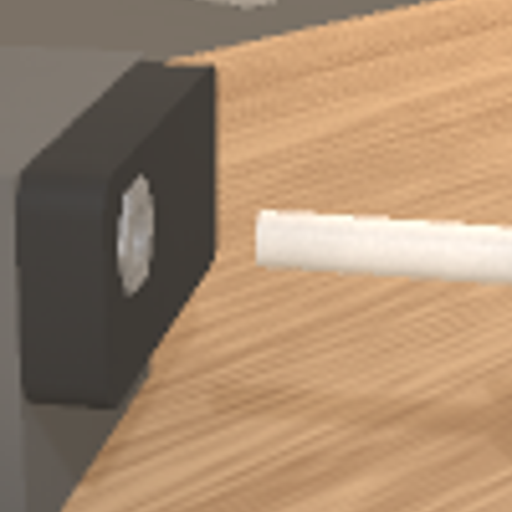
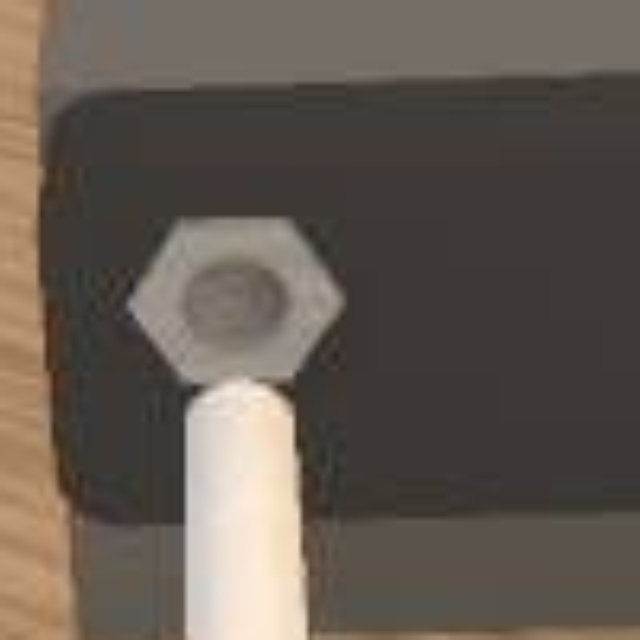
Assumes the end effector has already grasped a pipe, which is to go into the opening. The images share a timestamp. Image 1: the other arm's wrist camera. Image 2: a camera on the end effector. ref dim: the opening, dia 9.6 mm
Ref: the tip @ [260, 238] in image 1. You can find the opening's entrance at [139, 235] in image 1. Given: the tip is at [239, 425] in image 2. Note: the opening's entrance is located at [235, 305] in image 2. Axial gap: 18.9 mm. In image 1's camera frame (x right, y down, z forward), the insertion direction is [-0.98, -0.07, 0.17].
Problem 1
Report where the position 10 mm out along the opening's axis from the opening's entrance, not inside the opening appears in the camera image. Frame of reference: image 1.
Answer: [203, 240]
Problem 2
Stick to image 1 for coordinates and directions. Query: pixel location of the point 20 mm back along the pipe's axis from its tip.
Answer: [390, 247]
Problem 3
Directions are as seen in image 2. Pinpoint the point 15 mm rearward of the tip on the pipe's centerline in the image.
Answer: [243, 543]
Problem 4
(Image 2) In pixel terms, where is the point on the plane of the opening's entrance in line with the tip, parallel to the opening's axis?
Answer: [235, 296]
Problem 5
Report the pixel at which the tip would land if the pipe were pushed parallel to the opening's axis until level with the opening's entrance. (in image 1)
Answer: [139, 230]
